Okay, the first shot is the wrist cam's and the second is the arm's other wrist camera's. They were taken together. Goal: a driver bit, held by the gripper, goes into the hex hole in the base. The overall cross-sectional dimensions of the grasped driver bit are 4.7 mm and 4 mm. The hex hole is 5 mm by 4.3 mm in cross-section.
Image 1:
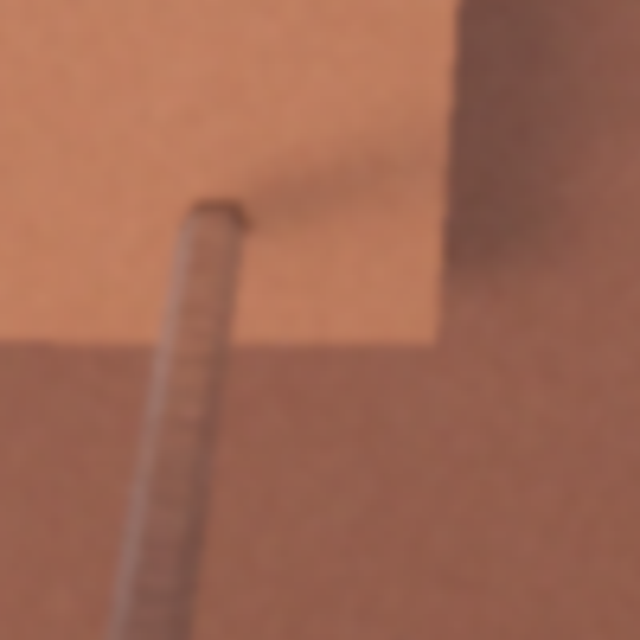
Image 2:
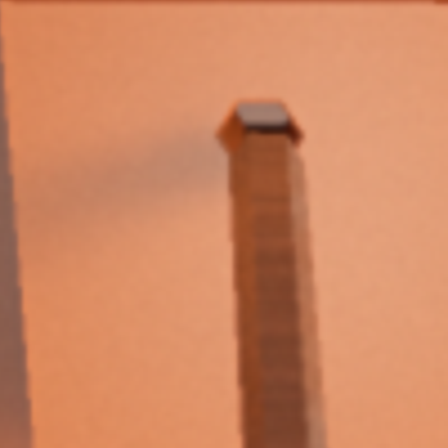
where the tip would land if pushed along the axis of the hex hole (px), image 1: (211, 221)
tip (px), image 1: (211, 236)
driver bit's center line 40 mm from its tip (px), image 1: (159, 569)
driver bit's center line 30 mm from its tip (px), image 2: (284, 438)
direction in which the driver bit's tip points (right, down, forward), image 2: [-0.07, -0.61, 0.79]
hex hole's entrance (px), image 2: (259, 135)

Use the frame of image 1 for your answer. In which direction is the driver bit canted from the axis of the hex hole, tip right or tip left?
right

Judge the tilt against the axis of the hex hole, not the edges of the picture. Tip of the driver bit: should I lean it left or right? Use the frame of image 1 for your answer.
Left.
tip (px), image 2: (266, 160)

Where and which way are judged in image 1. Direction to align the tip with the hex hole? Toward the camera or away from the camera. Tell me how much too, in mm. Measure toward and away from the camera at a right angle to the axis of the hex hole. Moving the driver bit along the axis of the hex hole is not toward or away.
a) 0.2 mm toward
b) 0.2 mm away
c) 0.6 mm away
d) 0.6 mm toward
c

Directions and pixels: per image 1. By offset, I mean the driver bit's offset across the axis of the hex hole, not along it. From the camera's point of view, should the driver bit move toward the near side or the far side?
Toward the far side.
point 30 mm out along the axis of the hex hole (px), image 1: (218, 473)
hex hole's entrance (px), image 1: (218, 230)
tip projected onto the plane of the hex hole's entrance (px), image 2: (267, 144)
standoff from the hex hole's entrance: 2.0 mm
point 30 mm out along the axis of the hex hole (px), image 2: (235, 400)
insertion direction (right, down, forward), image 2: [0.01, -0.60, 0.80]

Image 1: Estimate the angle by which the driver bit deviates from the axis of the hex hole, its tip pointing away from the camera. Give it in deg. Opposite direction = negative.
1.0
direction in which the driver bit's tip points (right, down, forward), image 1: [0.08, -0.59, 0.81]

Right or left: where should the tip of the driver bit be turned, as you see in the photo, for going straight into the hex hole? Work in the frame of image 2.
right

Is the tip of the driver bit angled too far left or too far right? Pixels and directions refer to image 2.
Too far left
